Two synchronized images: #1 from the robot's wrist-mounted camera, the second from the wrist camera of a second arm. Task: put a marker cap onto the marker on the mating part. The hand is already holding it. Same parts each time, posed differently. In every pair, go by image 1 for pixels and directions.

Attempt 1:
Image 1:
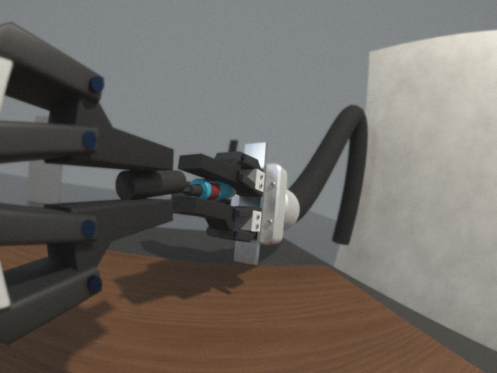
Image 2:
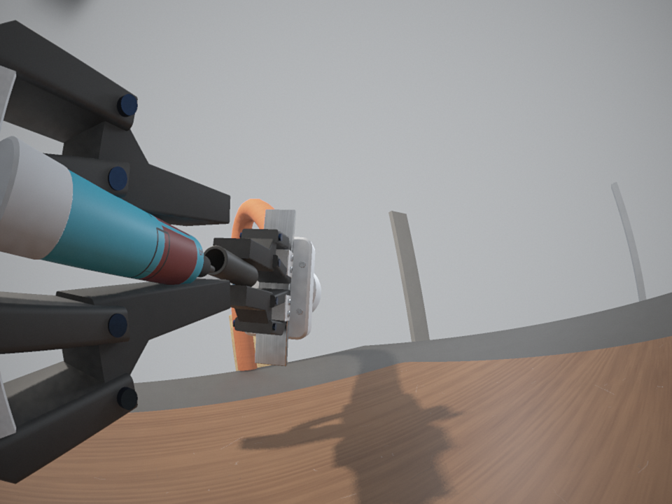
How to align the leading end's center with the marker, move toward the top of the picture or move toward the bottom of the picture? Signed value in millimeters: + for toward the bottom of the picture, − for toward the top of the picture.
+4.7
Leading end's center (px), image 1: (177, 181)
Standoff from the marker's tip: 10.9 mm

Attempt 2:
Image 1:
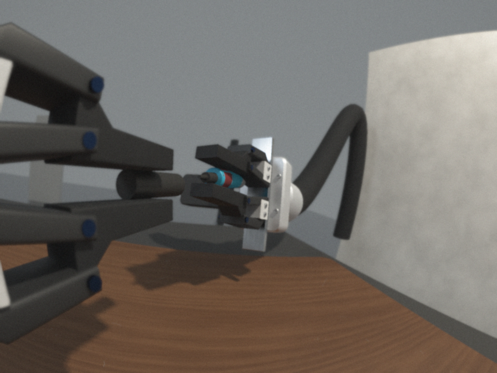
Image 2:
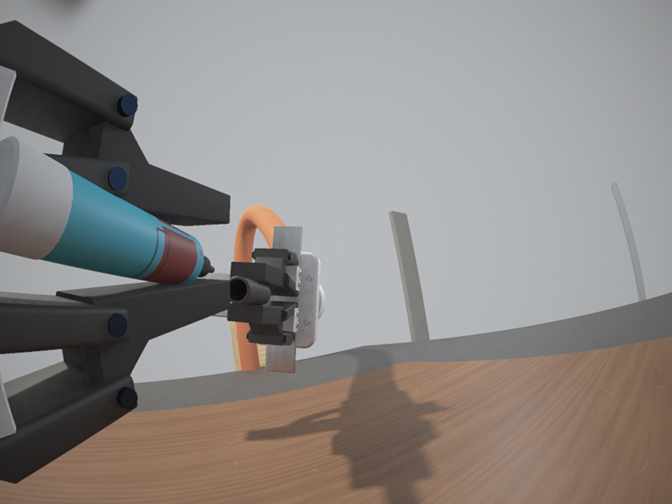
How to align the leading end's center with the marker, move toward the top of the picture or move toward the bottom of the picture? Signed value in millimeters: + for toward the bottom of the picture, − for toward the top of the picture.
-5.1
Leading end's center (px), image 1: (175, 184)
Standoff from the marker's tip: 27.4 mm

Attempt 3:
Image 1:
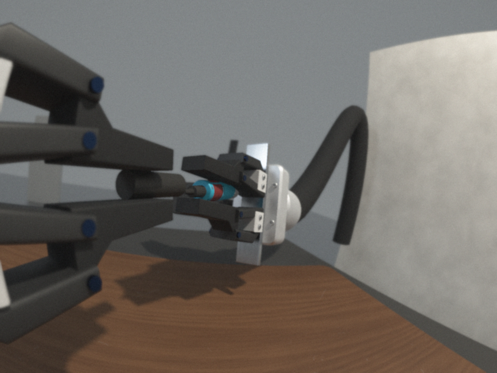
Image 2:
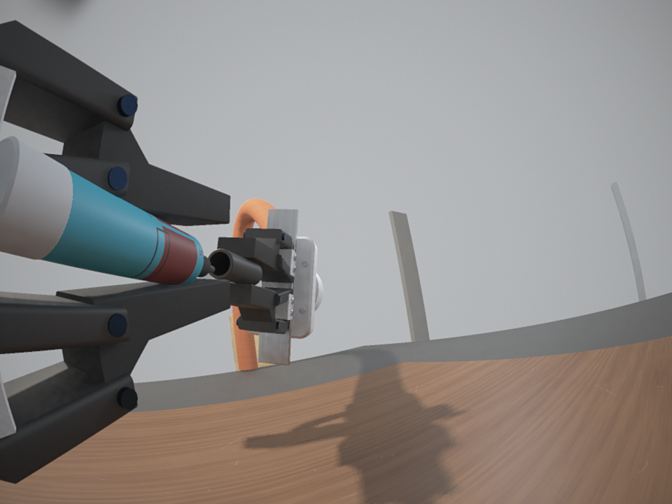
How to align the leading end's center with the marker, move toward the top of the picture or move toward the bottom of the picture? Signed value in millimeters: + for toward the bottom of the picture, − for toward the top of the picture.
+3.6
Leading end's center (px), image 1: (177, 185)
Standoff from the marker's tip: 12.0 mm

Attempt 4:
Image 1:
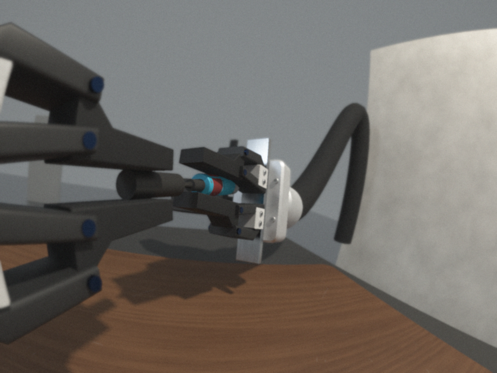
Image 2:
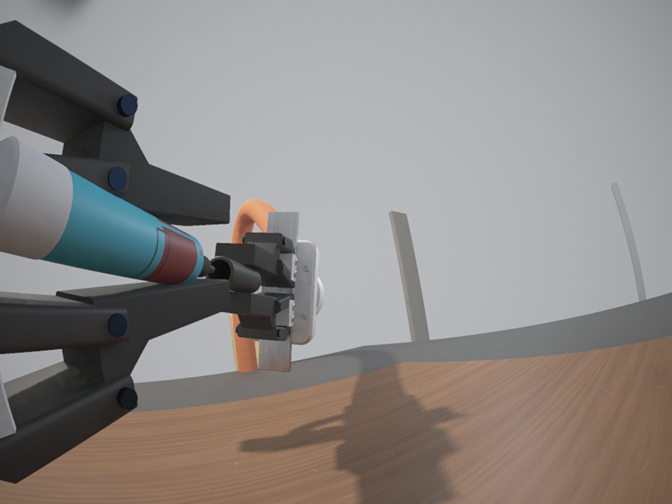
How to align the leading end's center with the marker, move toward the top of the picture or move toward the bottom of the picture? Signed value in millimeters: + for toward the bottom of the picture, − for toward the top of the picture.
0.0
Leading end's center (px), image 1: (175, 184)
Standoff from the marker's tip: 6.4 mm

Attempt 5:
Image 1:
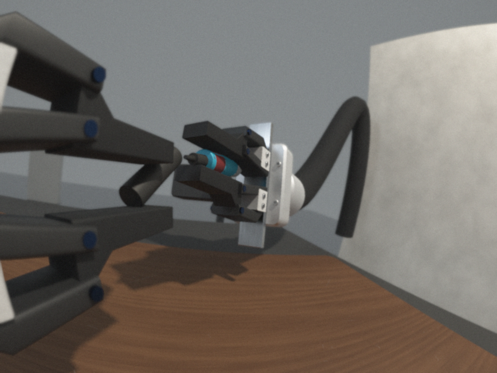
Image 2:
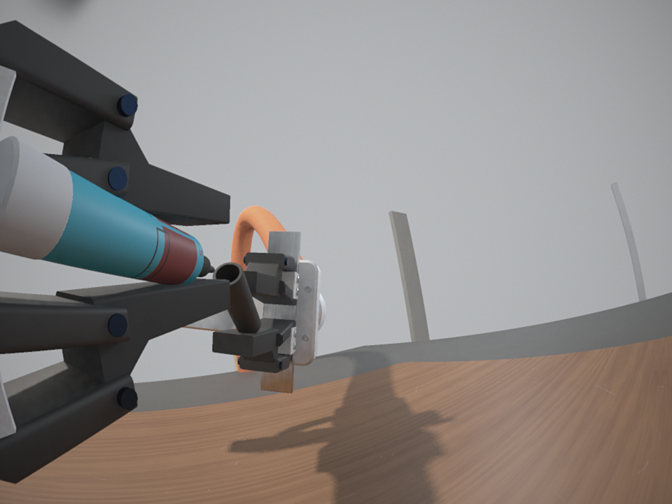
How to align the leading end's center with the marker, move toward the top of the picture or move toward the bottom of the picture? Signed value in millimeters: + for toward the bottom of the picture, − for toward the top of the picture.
-0.7
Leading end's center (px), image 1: (172, 155)
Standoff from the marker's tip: 8.6 mm

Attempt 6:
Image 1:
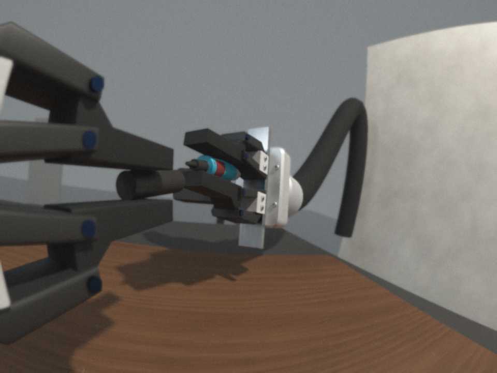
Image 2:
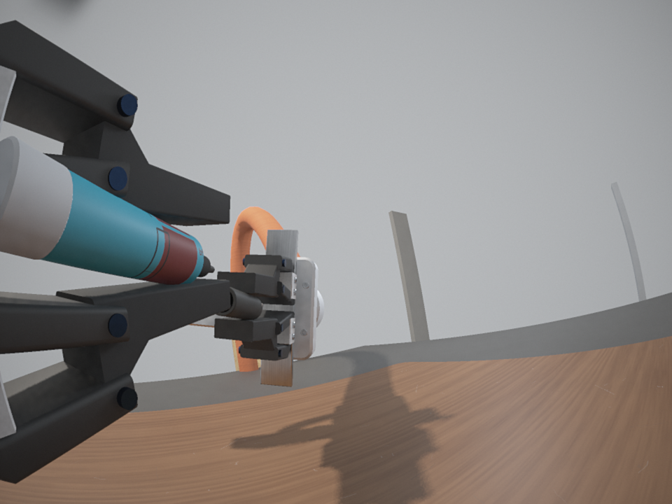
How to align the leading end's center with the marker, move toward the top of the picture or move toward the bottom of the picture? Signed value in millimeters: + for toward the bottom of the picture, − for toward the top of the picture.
-10.0
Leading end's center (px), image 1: (175, 181)
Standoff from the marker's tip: 11.8 mm
